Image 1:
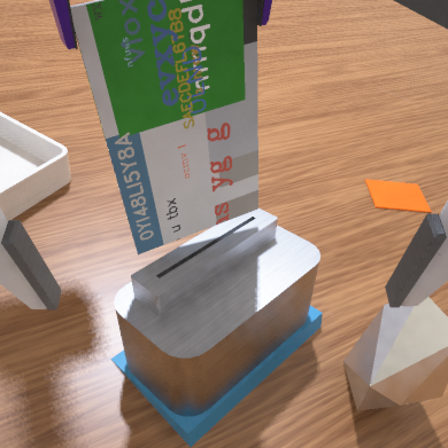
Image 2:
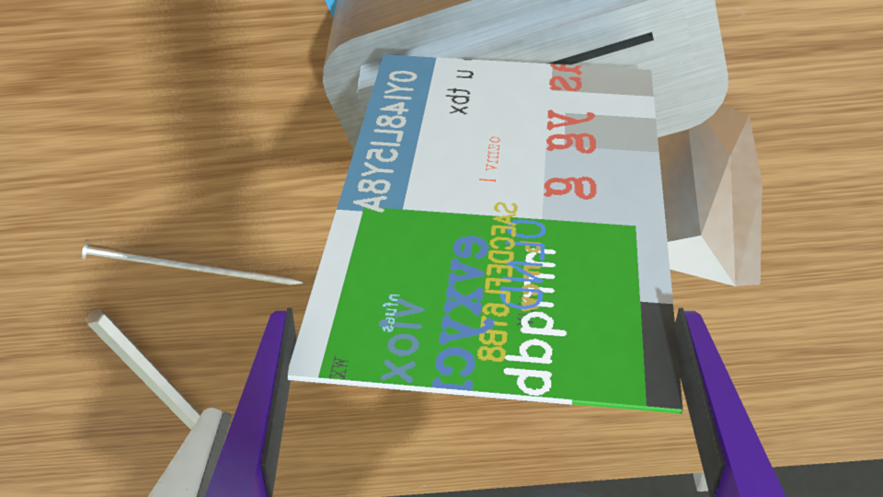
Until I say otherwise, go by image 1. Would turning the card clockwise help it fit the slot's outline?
No.

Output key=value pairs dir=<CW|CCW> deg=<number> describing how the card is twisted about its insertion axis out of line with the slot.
dir=CW deg=19.2

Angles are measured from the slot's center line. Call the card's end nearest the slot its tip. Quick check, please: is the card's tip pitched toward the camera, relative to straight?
No

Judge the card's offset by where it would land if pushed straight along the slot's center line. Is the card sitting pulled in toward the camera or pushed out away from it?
Pushed out away from the camera, 3.9 mm.

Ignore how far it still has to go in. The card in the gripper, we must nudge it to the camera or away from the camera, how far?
To the camera, 3.9 mm.

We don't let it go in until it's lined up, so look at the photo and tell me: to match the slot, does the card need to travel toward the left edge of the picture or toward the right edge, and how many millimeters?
Toward the right edge, 3.9 mm

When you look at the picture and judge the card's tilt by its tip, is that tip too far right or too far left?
The tip is too far right.

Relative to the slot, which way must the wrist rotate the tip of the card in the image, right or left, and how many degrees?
Left, 4.7 degrees
